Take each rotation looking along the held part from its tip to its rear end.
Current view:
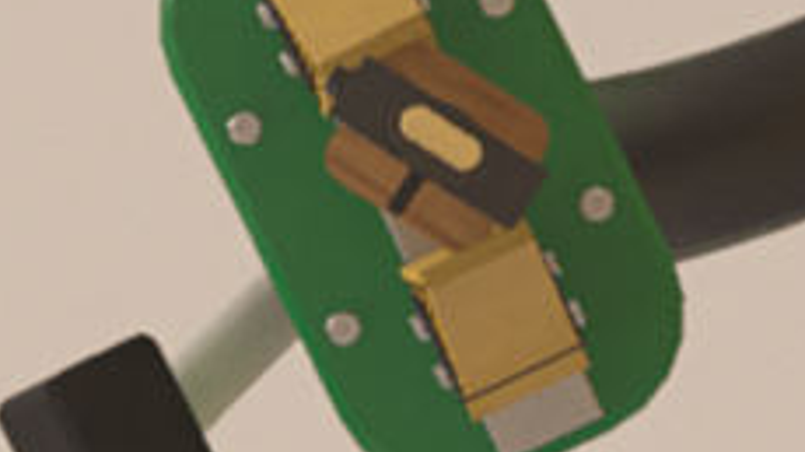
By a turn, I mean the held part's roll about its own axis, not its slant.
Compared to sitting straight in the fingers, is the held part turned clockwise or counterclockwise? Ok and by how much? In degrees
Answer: counterclockwise, 30.4 degrees
